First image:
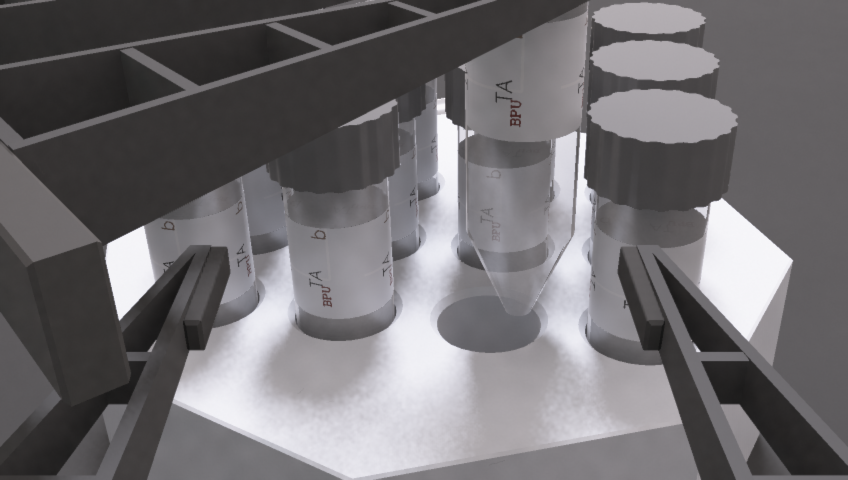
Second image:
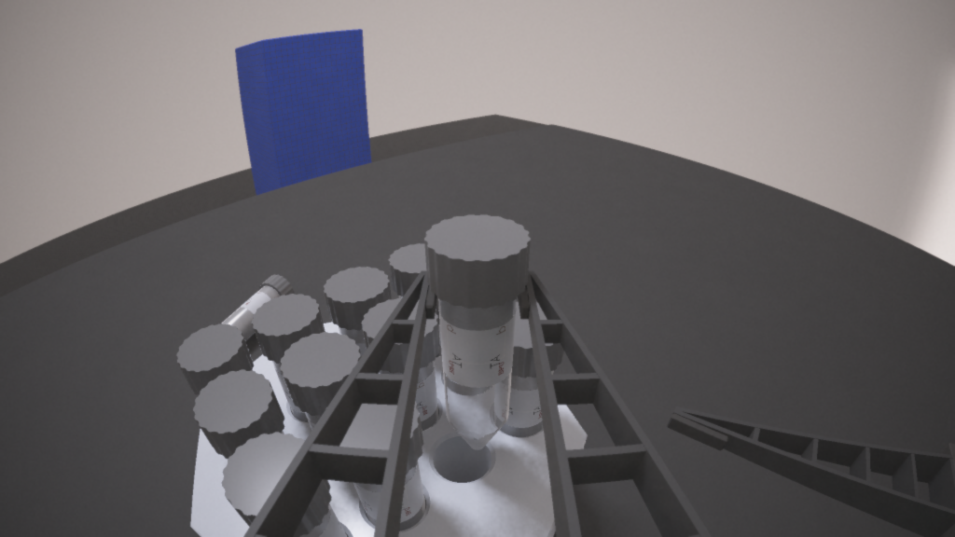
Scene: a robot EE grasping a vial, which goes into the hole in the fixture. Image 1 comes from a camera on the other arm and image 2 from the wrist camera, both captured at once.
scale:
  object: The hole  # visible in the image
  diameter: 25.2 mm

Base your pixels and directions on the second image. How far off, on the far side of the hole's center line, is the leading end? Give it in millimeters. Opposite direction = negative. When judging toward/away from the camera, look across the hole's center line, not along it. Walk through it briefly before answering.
The second image: leading end at (477, 444), hole at (462, 456)
The first image: leading end at (517, 308), hole at (488, 317)
Let g be the gap along the axis, d the offset away from the second image's camera, and s the offset to the right in the second image
s ≈ 6.5 mm
In the second image it looks 5.0 mm out along the axis: 0.57 g + 0.82 d - 0.02 s = 5.0
In the first image it looks 2.2 mm out along the axis: 0.83 g + 0.38 d - 0.41 s = 2.2
Solving: g = 4.4 mm, d = 3.2 mm
So: 3.2
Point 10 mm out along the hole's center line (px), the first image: (489, 282)
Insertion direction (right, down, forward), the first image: [0.03, 0.87, 0.49]
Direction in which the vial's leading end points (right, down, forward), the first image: [0.03, 0.87, 0.49]
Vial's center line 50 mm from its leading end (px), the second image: (477, 358)
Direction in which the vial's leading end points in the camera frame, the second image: [0.00, 0.86, 0.50]
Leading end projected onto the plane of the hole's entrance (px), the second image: (477, 450)
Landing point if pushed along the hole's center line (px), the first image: (517, 324)
